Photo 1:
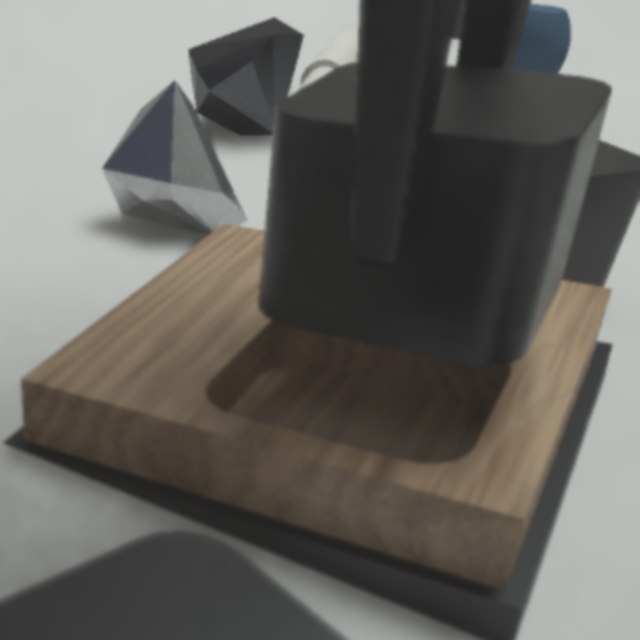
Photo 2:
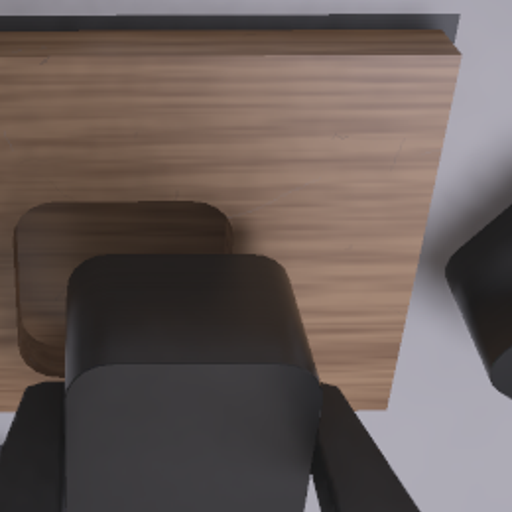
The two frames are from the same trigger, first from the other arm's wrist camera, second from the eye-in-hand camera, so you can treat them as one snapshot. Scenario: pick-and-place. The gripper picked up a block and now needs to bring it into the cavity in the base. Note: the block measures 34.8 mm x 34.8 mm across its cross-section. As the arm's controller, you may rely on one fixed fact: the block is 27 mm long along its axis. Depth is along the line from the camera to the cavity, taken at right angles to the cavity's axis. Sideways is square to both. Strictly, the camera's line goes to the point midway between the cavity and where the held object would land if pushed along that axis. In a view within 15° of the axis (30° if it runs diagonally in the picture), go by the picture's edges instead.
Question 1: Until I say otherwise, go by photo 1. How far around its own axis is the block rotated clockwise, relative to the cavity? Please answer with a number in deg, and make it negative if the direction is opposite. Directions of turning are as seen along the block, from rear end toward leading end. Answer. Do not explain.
0
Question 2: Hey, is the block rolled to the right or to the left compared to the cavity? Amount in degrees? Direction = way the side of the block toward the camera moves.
0 deg
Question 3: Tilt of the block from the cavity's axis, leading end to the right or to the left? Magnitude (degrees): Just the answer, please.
0 deg
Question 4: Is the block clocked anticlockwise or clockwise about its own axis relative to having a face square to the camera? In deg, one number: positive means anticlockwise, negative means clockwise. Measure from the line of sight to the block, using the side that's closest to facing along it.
-12
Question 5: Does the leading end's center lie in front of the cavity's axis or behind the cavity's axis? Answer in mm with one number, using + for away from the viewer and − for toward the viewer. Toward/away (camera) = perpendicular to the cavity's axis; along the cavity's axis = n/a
7.4
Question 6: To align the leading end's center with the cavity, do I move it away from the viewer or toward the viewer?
toward
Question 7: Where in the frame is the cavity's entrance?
x=359, y=378
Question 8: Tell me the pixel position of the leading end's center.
x=408, y=295
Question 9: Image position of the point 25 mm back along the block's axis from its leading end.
x=441, y=111
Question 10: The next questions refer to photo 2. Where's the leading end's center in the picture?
x=174, y=344
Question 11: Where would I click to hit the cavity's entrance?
x=122, y=294
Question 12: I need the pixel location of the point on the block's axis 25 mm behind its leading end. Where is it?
x=187, y=451
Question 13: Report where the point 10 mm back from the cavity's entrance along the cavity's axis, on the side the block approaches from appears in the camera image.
x=123, y=329
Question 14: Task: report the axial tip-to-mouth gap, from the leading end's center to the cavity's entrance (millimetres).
9.9 mm
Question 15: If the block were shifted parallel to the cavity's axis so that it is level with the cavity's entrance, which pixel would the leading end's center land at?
x=170, y=308
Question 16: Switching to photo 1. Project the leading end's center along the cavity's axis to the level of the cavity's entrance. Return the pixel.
x=397, y=358
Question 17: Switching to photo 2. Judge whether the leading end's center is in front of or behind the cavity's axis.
behind
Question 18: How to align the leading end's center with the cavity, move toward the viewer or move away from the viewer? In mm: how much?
toward, 3.8 mm
